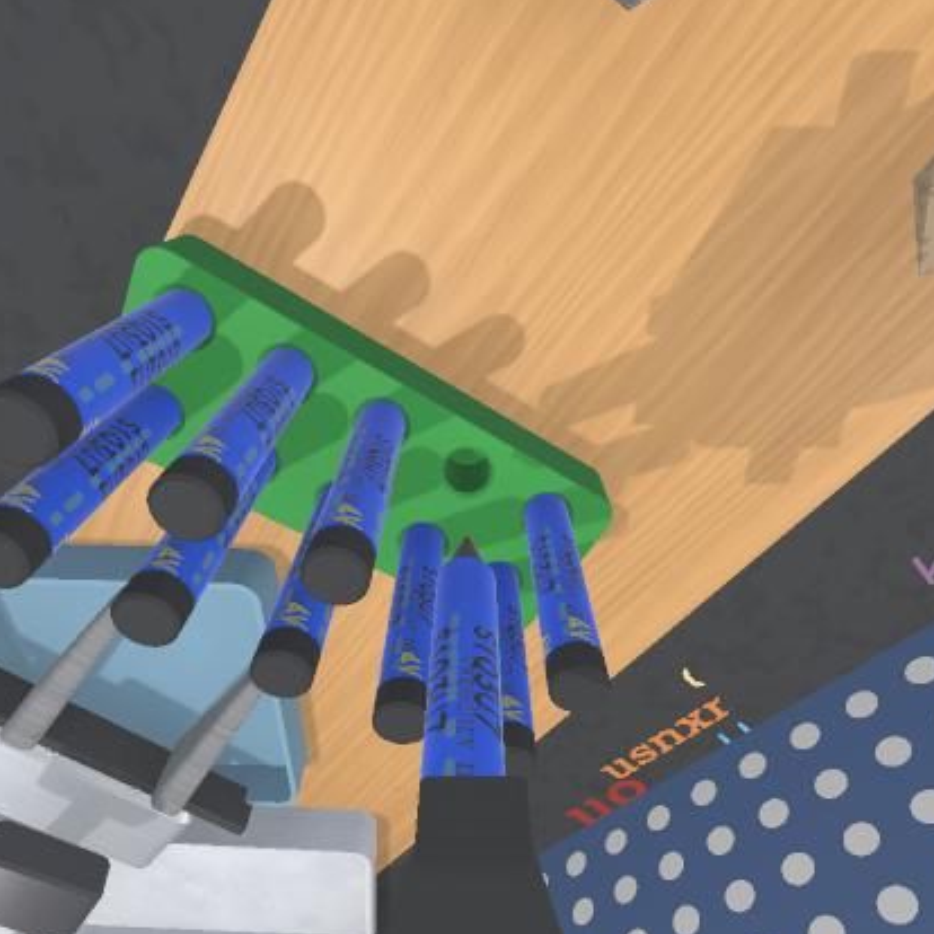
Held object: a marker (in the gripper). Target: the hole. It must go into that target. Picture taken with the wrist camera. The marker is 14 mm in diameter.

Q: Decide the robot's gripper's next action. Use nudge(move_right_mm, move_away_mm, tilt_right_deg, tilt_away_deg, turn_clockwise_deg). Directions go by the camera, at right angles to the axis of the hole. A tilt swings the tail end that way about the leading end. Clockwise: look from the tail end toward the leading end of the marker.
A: nudge(-0.1, 0.0, 0, 0, 0)
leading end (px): (466, 538)
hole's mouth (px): (467, 472)
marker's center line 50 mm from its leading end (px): (464, 661)
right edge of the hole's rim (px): (491, 473)
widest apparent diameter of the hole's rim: 48 px
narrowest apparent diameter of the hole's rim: 44 px
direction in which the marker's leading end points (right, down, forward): [0.00, -0.59, 0.81]
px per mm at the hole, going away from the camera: 3.0
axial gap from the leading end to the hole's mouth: 41.4 mm
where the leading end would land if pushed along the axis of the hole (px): (467, 472)
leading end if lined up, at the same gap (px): (466, 538)
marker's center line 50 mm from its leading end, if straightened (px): (465, 661)
